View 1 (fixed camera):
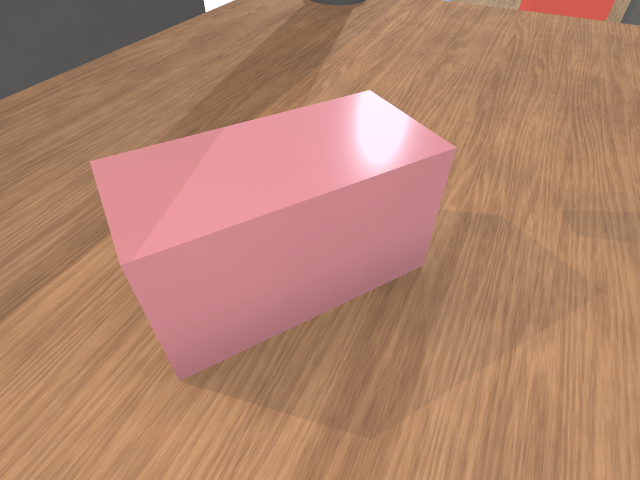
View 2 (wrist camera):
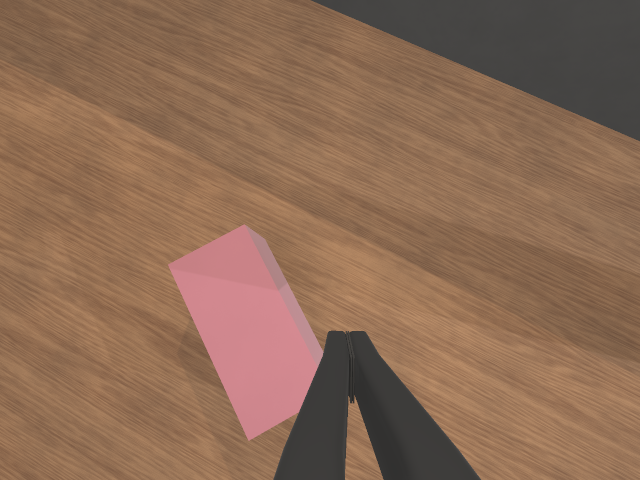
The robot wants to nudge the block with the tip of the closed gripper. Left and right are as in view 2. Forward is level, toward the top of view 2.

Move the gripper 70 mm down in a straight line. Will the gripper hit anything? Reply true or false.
false
